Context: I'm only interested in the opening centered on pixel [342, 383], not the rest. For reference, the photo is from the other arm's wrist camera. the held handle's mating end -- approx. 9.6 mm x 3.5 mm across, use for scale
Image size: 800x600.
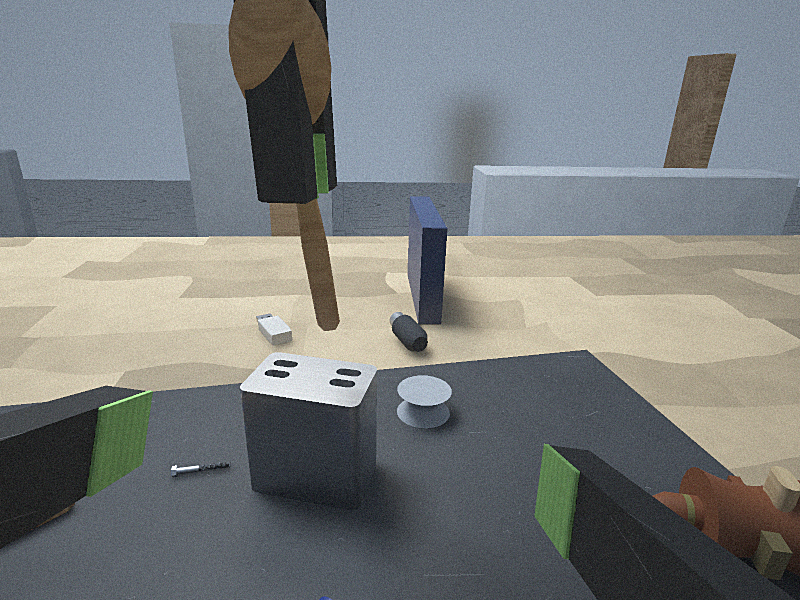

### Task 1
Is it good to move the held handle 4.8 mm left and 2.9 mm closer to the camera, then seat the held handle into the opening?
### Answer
Not yet. That move goes the wrong way. Swing the held handle's top 5.7° right and 18.8° farther from the camera, pivoting on its lower end. Roll it 20.9° clockwise, as seen from its top. Shift the held handle 4.8 mm right and 2.9 mm closer to the camera. Then push it straight in.
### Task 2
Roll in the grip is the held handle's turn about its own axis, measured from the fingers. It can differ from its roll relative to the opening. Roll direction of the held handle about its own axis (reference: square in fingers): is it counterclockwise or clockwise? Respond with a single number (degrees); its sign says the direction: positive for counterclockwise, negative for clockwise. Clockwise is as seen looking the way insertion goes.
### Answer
21.0
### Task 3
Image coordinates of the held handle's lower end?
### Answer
[329, 328]
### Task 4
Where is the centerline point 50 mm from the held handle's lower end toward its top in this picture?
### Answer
[312, 232]
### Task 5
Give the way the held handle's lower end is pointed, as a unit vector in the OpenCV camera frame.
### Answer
[0.03, 0.74, 0.67]
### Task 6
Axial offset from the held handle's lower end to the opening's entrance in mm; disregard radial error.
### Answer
25.6 mm
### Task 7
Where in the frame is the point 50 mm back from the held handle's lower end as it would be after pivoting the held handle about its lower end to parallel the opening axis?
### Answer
[326, 214]
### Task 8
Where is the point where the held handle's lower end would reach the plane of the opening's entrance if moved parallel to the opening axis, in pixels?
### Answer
[331, 380]
